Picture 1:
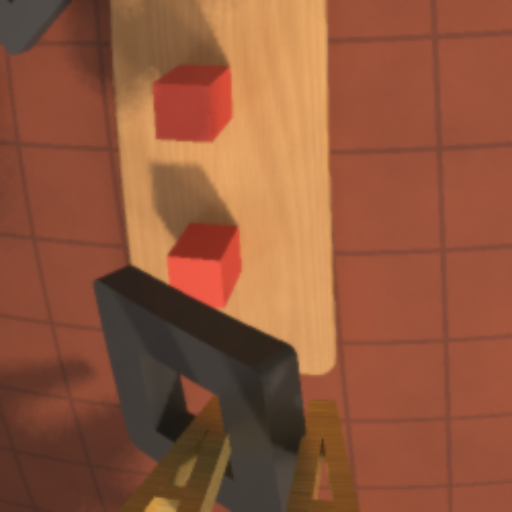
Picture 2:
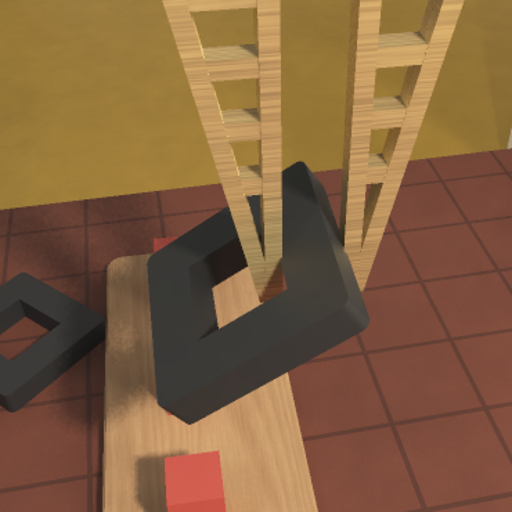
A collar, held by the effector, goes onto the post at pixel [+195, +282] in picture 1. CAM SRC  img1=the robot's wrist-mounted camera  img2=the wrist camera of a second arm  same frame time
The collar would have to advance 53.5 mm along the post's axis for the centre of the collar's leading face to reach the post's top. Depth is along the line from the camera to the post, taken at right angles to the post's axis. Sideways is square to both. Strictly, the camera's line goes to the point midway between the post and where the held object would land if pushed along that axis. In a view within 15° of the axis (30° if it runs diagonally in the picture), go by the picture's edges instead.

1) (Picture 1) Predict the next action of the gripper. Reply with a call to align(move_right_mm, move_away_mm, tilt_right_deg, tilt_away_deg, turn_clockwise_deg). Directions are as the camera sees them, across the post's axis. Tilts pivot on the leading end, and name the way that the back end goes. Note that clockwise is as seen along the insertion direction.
align(-14.6, 13.0, 28, -19, 0)
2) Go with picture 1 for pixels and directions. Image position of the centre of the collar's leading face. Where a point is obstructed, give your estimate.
(218, 393)
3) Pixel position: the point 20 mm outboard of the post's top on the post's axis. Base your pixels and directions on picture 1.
(173, 321)
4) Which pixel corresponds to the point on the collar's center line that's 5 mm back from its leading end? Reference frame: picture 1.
(198, 406)
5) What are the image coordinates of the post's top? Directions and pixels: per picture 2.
(193, 477)
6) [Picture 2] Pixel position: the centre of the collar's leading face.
(258, 299)
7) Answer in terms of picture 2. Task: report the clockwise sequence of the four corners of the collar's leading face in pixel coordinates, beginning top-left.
(170, 277), (323, 182), (373, 326), (186, 428)
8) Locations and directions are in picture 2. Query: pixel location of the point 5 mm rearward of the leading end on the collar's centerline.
(244, 286)
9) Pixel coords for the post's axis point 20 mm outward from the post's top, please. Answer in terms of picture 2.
(186, 428)
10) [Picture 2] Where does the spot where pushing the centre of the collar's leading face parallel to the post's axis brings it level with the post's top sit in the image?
(264, 449)
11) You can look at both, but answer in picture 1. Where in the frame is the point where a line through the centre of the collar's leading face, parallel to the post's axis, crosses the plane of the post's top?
(266, 269)
